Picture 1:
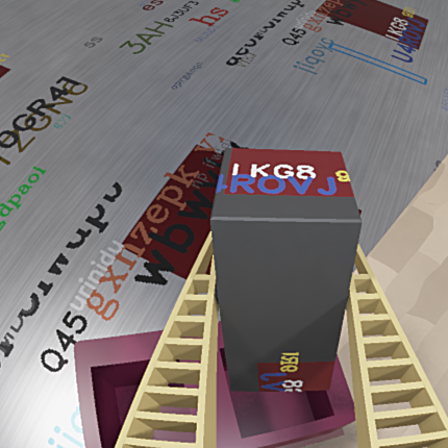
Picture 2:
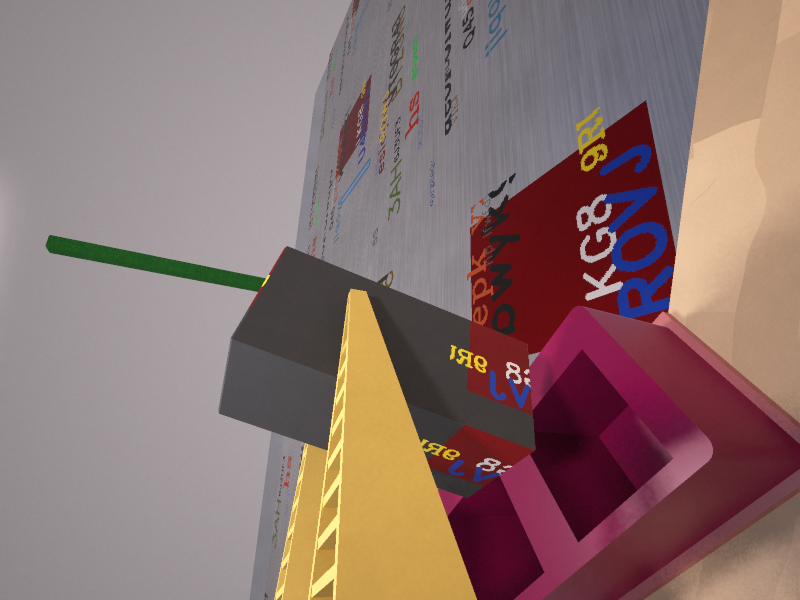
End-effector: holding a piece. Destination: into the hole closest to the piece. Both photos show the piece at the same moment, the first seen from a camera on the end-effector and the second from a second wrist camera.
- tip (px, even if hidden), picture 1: [278, 352]
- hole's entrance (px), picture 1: [275, 383]
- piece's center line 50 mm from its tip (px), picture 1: [281, 250]
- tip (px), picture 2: [498, 421]
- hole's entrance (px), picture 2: [580, 441]
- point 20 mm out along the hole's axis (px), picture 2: [529, 438]
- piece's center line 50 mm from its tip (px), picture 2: [334, 359]
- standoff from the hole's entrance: 28.0 mm
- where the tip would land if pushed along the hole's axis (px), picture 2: [570, 427]
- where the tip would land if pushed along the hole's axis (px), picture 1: [272, 371]

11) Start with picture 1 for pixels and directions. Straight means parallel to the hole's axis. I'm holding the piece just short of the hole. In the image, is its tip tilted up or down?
Down

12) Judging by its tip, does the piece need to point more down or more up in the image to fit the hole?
up

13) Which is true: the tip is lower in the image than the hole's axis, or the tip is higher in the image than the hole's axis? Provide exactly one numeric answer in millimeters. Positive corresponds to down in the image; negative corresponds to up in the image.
-5.2

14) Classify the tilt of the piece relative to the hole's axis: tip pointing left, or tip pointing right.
right

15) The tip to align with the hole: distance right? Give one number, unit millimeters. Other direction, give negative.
1.9

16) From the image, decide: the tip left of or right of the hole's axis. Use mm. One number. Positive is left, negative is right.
1.9

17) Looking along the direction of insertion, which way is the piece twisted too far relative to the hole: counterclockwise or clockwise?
clockwise

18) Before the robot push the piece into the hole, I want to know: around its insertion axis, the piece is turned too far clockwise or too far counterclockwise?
Too far clockwise

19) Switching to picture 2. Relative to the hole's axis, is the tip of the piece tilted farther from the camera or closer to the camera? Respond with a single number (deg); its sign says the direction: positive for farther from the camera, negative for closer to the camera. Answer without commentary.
-13

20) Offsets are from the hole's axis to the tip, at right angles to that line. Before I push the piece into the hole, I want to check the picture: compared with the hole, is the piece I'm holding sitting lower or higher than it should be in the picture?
higher

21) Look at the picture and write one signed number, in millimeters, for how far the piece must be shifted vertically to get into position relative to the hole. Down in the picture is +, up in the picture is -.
+4.0 mm
